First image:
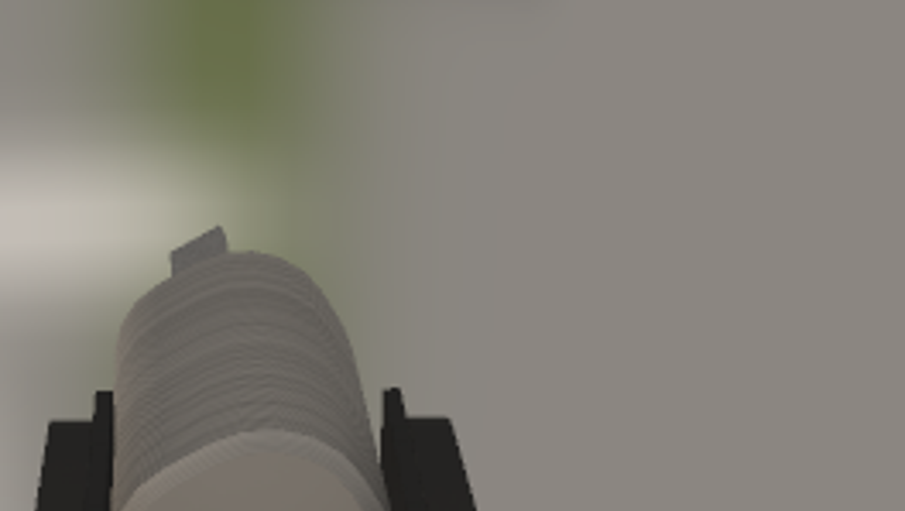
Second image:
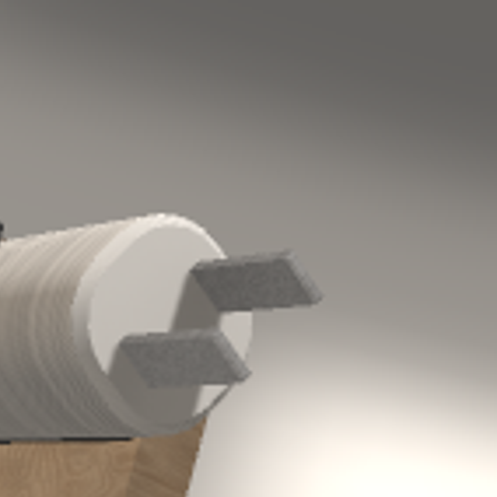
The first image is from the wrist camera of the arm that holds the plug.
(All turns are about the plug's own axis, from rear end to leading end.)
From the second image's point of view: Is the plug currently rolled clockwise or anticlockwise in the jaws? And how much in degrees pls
Clockwise, 30°

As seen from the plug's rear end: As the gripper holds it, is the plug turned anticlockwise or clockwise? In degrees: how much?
Anticlockwise, 30°

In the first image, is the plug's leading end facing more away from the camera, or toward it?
Away

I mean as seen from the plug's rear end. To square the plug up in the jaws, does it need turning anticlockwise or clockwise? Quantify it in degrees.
Clockwise, 30°
